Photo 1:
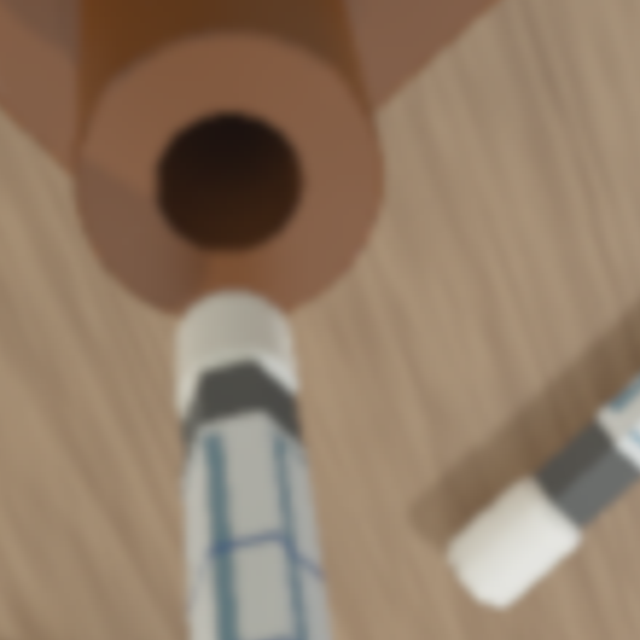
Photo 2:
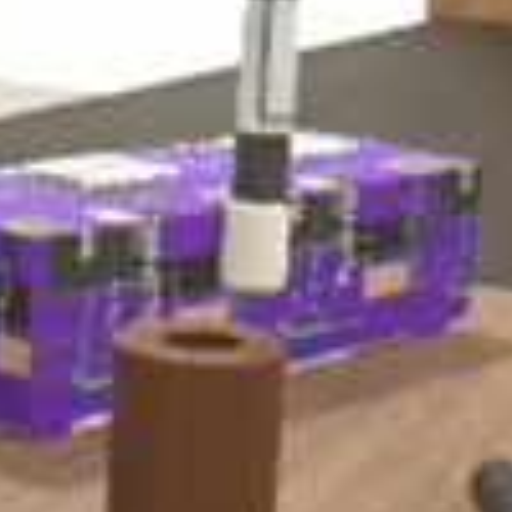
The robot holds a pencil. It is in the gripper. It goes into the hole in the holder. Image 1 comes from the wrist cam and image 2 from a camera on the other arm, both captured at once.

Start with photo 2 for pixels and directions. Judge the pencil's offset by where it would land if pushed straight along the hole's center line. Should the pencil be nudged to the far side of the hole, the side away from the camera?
No
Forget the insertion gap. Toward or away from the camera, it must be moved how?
Toward the camera
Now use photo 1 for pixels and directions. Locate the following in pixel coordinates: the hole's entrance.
(228, 183)
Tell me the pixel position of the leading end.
(232, 340)
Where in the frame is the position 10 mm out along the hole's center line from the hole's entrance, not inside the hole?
(234, 234)
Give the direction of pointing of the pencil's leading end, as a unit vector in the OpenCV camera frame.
[0.00, -0.43, 0.90]
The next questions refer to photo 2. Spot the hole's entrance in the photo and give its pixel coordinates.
(200, 340)
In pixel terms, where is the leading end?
(253, 287)
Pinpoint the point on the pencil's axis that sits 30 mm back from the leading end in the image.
(268, 53)
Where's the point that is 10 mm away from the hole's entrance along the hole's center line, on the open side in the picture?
(205, 262)
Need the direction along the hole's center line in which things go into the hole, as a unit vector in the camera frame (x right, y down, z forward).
[-0.07, 0.95, 0.30]
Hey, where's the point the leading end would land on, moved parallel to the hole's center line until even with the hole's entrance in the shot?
(250, 329)
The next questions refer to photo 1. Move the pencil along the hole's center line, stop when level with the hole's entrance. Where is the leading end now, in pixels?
(229, 310)
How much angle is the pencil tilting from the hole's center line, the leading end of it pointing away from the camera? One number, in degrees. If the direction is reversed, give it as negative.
0
